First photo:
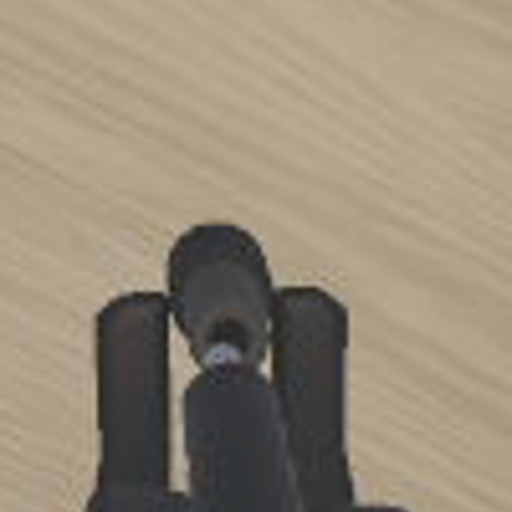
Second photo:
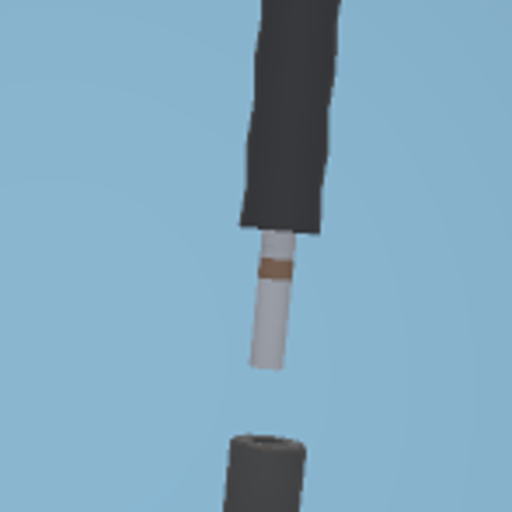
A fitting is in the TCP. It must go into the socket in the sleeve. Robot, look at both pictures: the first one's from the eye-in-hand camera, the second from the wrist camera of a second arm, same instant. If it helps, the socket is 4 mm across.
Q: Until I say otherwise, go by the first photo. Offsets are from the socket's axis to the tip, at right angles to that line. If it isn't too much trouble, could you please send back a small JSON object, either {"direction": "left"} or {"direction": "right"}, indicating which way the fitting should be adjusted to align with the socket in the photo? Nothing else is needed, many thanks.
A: {"direction": "right"}
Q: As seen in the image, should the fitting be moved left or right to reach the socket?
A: Right
